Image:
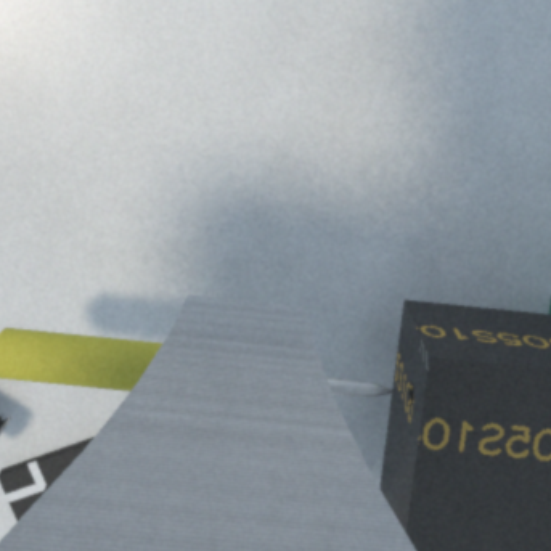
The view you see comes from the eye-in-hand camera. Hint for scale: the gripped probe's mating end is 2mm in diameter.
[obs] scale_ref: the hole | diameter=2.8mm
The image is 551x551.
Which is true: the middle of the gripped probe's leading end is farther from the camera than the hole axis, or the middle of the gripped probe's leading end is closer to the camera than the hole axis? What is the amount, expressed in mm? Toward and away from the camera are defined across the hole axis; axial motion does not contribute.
Closer, 0.3 mm
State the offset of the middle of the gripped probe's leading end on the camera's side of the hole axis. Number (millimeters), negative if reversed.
0.3
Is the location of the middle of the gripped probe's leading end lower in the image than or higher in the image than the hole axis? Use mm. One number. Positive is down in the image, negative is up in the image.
-0.1
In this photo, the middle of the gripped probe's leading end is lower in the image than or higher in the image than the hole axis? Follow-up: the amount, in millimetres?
Higher, 0.1 mm
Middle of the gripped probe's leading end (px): (394, 391)
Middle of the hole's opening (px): (411, 394)
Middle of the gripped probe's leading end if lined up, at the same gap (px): (393, 392)
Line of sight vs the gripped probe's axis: 80°
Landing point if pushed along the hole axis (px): (411, 393)
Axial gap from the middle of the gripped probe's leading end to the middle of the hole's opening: 2.2 mm
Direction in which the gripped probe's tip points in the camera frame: [0.99, 0.10, 0.01]
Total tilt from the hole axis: 0°
